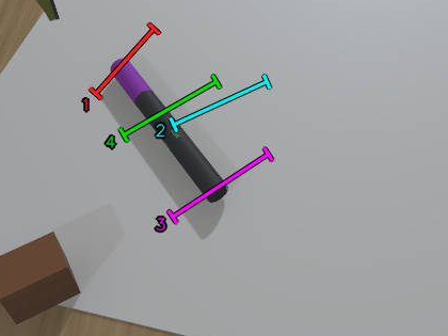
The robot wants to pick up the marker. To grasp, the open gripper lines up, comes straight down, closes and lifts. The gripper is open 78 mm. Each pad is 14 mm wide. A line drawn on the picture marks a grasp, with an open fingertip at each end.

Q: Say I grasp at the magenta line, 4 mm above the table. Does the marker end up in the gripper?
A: Yes.
